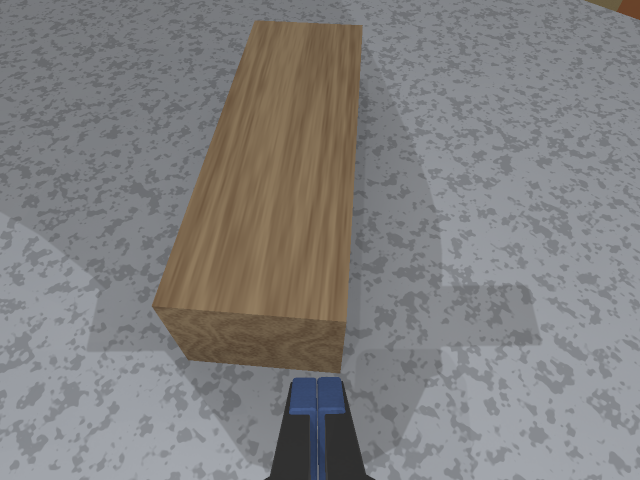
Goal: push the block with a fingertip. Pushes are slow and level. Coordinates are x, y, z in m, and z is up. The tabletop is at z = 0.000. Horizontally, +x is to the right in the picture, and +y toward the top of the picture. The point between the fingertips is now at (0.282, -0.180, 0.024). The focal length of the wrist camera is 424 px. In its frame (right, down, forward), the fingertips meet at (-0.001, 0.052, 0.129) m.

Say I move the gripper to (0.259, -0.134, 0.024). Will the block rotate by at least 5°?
Yes.
